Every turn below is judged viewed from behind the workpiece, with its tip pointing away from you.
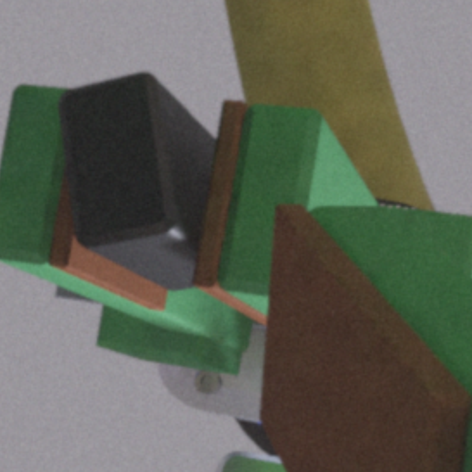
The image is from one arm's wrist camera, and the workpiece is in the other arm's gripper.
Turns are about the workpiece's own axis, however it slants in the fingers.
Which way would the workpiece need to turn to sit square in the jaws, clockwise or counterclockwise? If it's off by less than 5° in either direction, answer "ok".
Counterclockwise
